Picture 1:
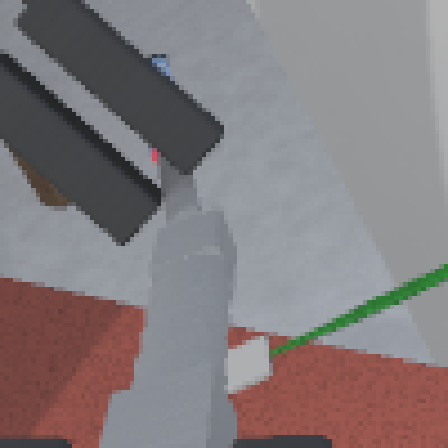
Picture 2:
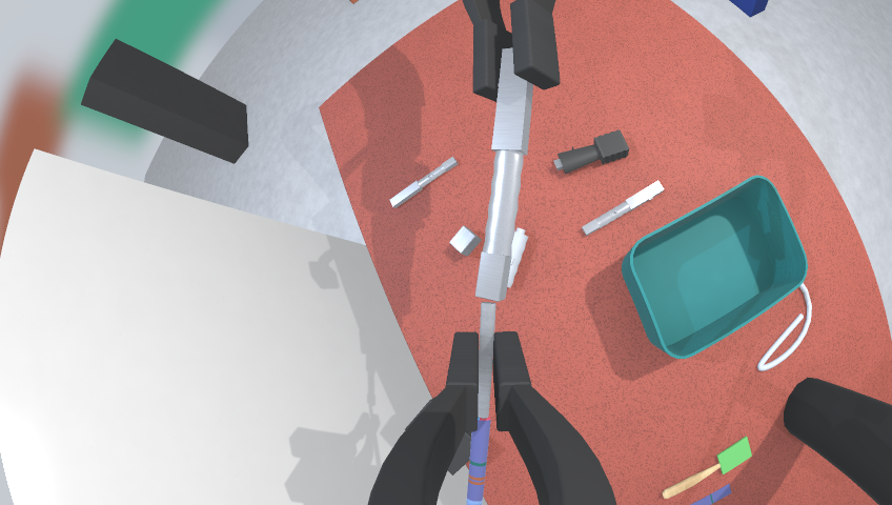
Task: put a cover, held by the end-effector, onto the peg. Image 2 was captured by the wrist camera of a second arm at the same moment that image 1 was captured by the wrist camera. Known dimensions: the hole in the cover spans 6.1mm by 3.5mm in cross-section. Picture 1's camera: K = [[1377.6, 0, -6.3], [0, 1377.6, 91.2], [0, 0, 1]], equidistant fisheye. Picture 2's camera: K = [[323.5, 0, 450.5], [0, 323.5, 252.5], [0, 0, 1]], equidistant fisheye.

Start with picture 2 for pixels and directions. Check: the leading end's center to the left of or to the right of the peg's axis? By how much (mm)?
Right, 1 mm
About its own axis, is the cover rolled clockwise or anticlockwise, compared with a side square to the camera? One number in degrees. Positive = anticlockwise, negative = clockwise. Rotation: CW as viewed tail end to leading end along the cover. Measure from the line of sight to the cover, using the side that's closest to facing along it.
-22
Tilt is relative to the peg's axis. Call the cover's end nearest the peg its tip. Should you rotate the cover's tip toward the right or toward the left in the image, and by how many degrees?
Toward the right, 6°
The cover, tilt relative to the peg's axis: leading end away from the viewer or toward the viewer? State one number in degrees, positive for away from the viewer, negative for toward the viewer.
2
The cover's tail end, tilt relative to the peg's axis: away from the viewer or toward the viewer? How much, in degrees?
Toward, 2 deg
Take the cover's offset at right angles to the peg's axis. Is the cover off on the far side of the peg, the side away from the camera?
Yes
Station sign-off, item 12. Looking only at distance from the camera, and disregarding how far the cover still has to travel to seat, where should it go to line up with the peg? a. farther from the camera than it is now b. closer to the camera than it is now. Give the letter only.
b
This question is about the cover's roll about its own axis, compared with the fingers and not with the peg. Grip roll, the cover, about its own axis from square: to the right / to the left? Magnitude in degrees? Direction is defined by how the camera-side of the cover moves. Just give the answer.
Right, 22 deg
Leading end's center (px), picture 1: [197, 240]
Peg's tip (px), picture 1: [184, 221]
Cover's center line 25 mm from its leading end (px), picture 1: [189, 303]
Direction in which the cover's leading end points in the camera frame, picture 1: [0.18, -0.22, 0.96]
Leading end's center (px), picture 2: [490, 297]
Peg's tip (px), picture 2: [488, 302]
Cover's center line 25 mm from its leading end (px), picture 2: [499, 232]
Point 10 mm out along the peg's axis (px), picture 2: [489, 275]
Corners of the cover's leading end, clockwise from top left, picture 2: [474, 296], [482, 294], [505, 299], [498, 302]
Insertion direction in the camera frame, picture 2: [-0.03, 1.00, 0.04]
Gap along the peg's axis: 1 mm
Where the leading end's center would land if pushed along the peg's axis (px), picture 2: [490, 301]
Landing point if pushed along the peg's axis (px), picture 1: [196, 237]
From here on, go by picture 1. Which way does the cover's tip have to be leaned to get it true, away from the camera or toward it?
Away
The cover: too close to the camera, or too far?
Too far
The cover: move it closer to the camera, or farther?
Closer
